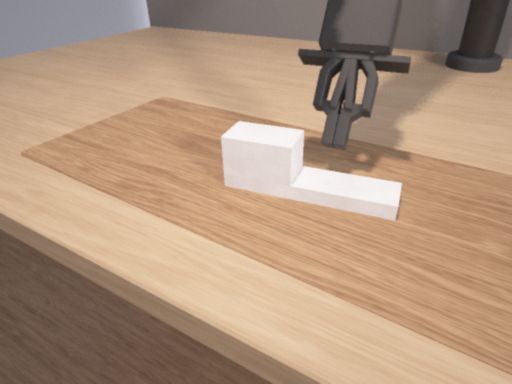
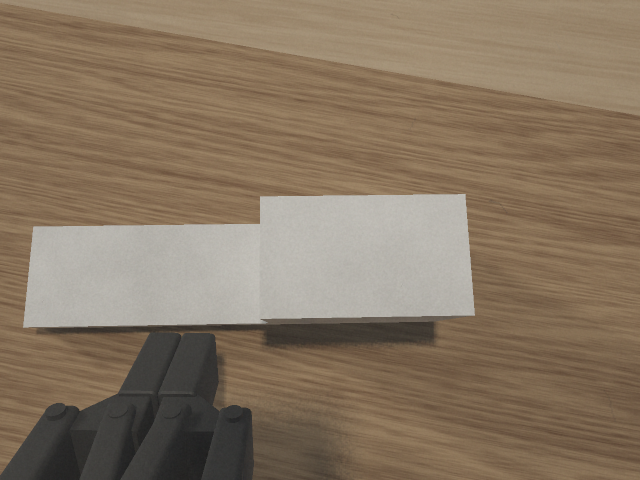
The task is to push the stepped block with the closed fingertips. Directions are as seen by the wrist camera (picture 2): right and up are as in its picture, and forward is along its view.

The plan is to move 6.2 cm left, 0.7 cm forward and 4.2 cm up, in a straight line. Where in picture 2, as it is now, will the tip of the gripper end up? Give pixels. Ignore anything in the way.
(5, 227)

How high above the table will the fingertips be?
3.3 cm

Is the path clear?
Yes

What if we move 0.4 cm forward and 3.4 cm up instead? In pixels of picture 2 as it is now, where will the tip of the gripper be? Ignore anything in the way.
(188, 251)

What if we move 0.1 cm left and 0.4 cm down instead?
(180, 372)

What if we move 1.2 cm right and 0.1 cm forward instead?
(222, 358)

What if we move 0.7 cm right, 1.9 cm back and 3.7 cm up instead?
(192, 242)
